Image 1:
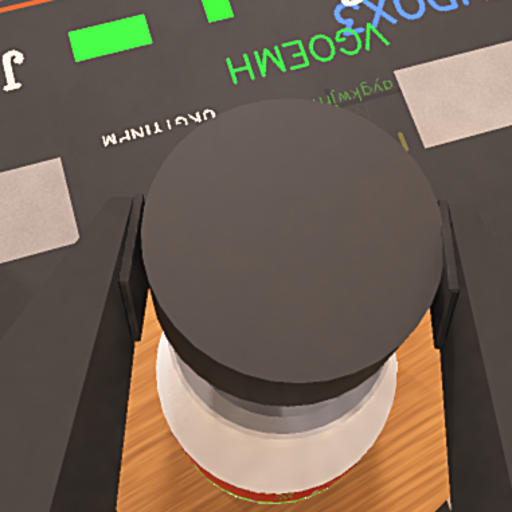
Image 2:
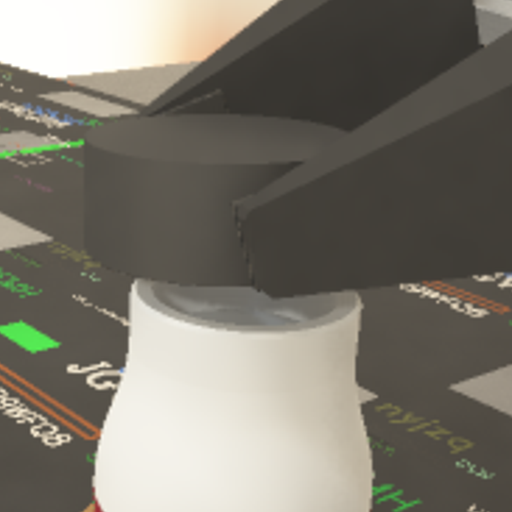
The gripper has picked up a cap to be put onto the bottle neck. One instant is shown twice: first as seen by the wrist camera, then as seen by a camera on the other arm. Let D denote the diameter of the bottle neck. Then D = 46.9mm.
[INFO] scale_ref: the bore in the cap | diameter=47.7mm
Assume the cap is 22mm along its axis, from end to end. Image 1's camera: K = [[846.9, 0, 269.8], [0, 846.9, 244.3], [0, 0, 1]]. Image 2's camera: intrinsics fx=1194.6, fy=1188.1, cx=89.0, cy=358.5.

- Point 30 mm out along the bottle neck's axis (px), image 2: (256, 146)
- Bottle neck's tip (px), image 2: (245, 290)
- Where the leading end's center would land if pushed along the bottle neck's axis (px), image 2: (212, 293)
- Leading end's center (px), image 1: (283, 273)
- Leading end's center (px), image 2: (215, 248)
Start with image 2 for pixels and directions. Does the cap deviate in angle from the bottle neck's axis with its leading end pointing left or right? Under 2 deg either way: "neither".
neither
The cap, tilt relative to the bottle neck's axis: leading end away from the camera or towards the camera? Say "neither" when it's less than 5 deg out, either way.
neither
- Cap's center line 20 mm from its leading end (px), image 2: (219, 148)
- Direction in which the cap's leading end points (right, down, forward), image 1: [-0.07, 0.35, 0.93]
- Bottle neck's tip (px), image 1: (281, 322)
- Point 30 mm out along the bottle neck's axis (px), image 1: (286, 275)
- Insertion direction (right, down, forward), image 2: [-0.02, 0.91, 0.41]
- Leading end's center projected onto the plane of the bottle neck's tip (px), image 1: (282, 288)
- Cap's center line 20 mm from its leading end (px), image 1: (293, 236)
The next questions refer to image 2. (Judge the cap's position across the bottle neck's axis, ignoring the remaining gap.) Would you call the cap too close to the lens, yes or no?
Yes
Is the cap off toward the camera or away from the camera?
toward the camera
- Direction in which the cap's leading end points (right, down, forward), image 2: [0.00, 0.93, 0.36]
